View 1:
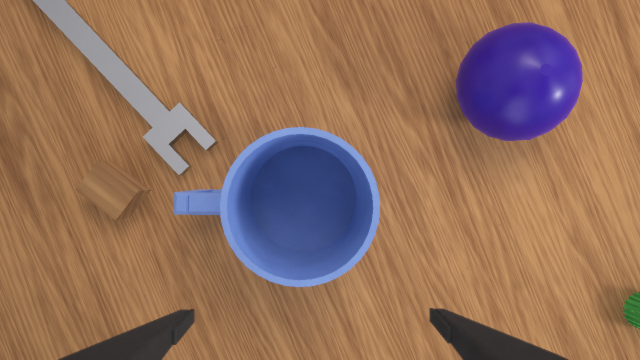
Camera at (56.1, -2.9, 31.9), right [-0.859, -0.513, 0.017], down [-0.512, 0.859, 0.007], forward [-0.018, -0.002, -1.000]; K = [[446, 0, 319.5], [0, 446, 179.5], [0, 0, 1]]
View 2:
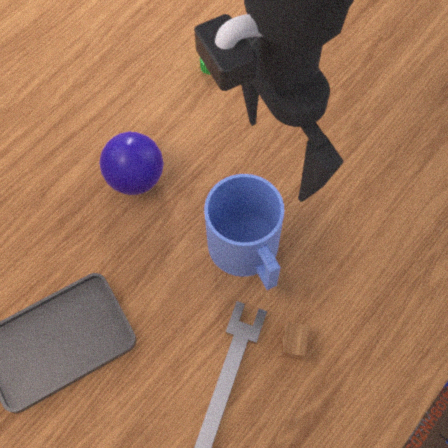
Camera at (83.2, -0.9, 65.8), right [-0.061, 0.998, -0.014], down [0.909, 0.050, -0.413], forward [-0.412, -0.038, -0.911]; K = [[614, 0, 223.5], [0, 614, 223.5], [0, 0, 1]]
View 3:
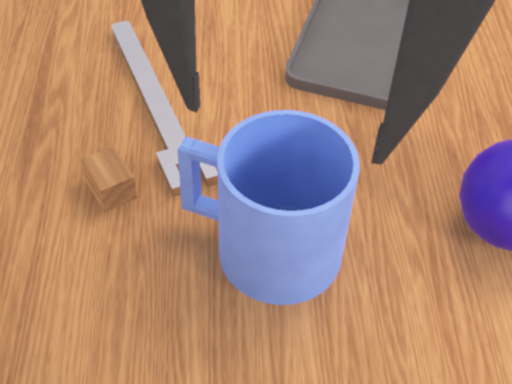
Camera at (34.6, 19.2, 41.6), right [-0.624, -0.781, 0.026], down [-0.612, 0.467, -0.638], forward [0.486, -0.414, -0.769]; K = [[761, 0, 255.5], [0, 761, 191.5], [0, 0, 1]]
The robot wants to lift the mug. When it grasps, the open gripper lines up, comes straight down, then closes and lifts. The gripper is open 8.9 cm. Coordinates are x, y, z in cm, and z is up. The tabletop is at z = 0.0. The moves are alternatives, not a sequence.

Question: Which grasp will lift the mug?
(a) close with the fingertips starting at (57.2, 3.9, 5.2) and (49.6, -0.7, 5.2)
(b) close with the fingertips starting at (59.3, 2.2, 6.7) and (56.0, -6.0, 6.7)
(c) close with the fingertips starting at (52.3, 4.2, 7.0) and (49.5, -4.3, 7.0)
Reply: (b)

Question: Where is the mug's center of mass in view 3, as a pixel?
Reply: (274, 213)

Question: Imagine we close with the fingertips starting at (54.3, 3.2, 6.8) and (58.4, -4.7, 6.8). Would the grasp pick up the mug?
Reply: Yes.

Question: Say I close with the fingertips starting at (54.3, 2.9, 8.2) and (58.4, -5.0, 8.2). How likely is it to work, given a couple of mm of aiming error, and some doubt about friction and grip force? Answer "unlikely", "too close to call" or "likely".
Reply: likely

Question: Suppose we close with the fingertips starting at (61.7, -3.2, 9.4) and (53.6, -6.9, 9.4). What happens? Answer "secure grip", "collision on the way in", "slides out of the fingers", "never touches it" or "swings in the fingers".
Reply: never touches it
